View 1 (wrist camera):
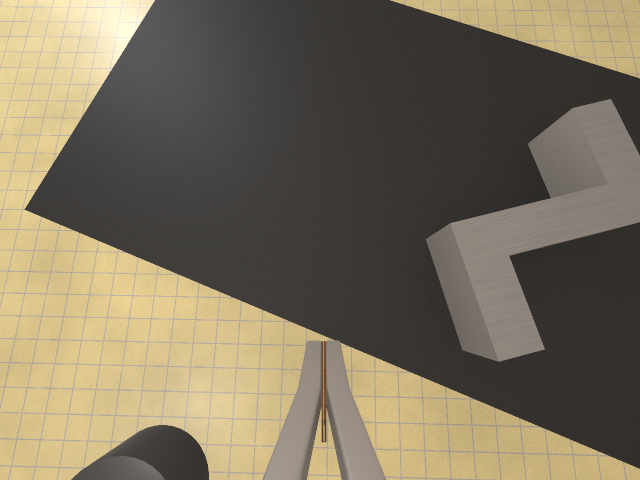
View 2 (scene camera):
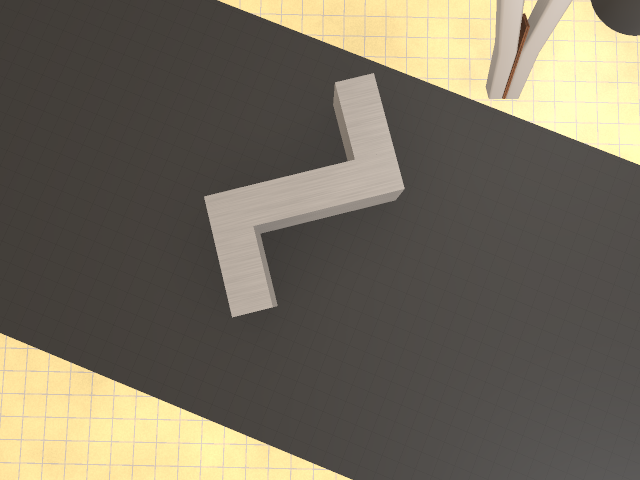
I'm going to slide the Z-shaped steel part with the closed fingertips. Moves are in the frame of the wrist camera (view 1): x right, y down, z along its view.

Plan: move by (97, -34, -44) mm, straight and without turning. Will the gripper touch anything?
No

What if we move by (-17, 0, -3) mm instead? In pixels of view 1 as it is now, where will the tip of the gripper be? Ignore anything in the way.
(285, 352)

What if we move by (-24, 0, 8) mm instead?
(274, 344)

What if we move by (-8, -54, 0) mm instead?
(306, 233)
